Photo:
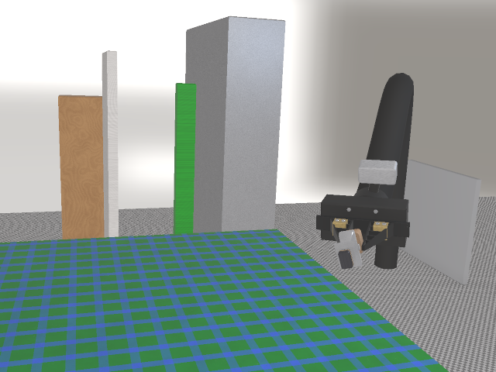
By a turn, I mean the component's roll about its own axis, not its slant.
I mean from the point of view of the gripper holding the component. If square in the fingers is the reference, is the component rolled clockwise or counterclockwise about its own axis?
Clockwise
